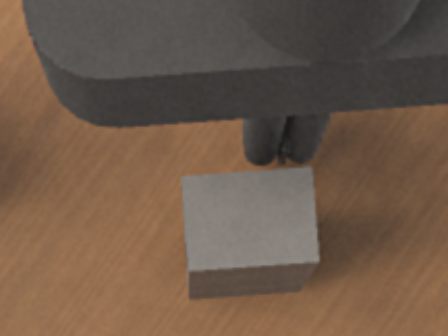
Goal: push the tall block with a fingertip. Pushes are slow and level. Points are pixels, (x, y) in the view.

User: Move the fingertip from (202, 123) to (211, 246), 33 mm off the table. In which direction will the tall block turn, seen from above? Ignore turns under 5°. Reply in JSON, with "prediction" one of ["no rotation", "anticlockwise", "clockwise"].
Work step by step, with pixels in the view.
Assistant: In the view, it goes mostly down.
The center of mass is at (245, 238).
The push's line passes left of the center of mass.
Pushing down, left of the center of mass, turns it counterclockwise.
Answer: {"prediction": "anticlockwise"}
